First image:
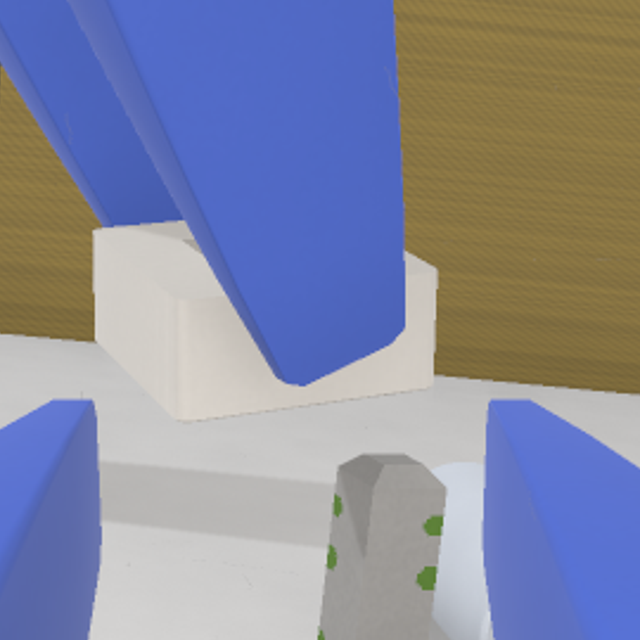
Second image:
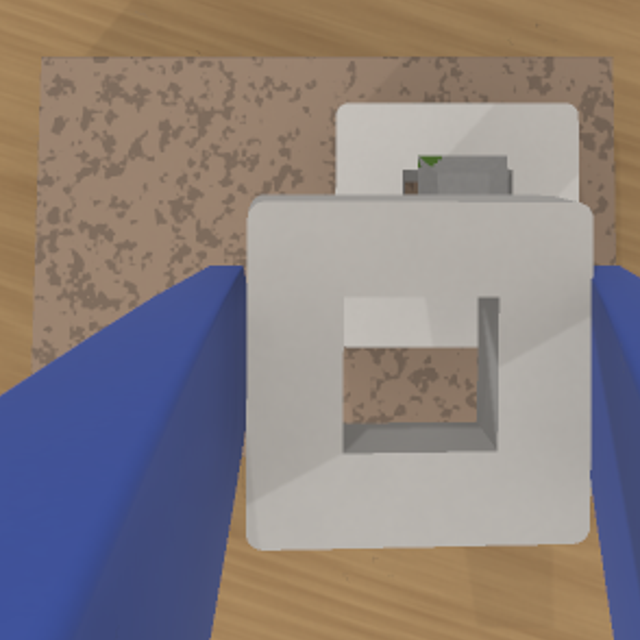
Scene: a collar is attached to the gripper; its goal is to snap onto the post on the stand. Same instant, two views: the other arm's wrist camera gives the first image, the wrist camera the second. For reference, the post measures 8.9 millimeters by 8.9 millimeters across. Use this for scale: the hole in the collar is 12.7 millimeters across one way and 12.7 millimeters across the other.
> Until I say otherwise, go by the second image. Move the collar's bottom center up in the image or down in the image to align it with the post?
Up
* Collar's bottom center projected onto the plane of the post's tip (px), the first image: (249, 446)
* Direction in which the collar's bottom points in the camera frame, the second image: [-0.10, -0.03, 0.99]
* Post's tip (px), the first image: (394, 459)
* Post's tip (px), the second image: (463, 198)
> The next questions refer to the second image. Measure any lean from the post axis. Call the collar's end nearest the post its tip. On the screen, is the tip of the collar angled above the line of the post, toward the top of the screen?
Yes
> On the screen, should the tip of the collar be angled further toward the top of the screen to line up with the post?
No
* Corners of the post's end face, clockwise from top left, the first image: (364, 453), (403, 453), (424, 465), (384, 464)
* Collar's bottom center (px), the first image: (258, 363)
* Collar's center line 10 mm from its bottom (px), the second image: (418, 369)
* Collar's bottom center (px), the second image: (407, 352)
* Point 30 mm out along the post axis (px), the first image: (427, 183)
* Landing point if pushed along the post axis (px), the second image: (408, 352)
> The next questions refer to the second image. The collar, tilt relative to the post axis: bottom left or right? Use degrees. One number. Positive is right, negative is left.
-6
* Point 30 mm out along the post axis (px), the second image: (471, 157)
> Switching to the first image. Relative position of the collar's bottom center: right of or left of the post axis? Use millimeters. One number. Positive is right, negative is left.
-15.6
